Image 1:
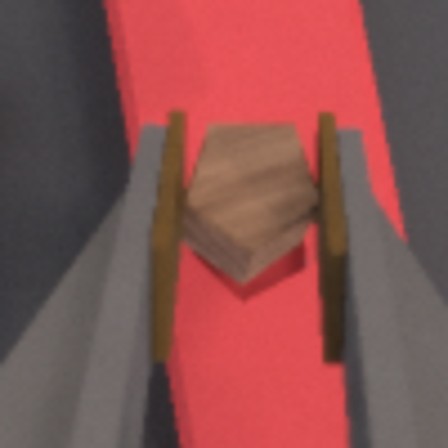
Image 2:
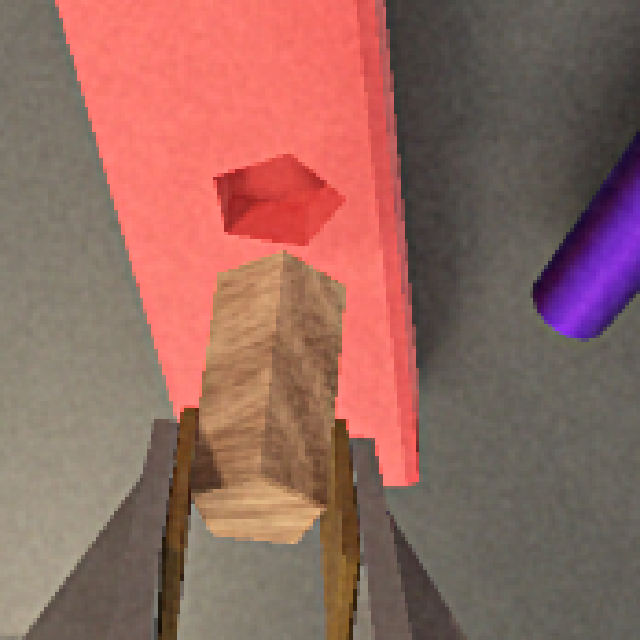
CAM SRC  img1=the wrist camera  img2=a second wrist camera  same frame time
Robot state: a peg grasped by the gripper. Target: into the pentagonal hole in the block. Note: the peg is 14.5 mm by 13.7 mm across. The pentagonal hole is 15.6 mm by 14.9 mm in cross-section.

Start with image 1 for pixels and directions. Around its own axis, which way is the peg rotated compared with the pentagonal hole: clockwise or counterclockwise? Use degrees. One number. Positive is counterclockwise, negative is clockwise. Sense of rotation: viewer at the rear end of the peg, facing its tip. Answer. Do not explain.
+8

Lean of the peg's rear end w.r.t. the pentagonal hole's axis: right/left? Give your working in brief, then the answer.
Tip at (241, 222)
20 mm back along its center line: (248, 195)
If it were straight, that would be at (240, 208)
The difference has a component of 7.9 px right
At about 9.29 px/mm, that's 7.9 / 9.29 = 0.9 mm
Its rear end leans asin(0.9 / 20) = 3° that way, so its tip points left
Final answer: Right

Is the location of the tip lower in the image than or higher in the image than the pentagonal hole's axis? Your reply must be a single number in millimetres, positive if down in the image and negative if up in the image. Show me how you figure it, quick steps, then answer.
Tip at (241, 222), pentagonal hole at (251, 238)
Gap along the axis ≈ 12.2 mm
Pushed straight in, it lands at (242, 229)
Its miss has a component of 8.8 px up in the image
Scale that way ≈ 7.87 px/mm
Offset = 8.8 / 7.87 = 1.1 mm
Final answer: -1.1

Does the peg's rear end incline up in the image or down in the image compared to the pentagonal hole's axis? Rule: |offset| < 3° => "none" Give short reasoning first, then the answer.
Tip at (241, 222)
20 mm back along its center line: (248, 195)
If it were straight, that would be at (240, 208)
The difference has a component of 13.0 px up in the image
At about 9.27 px/mm, that's 13.0 / 9.27 = 1.4 mm
Its rear end leans asin(1.4 / 20) = 4° that way, so its tip points down in the image
Final answer: Up

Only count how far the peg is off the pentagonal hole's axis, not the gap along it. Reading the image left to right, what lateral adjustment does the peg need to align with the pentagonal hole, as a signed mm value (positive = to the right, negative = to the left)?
+1.2 mm

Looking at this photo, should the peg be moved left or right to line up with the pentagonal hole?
It should be moved right.
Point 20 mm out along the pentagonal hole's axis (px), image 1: (251, 226)
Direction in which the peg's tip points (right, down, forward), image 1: [-0.03, 0.22, 0.98]
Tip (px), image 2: (281, 289)
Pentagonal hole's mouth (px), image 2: (276, 202)
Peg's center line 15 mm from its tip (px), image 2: (268, 401)
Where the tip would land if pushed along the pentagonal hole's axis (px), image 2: (285, 210)
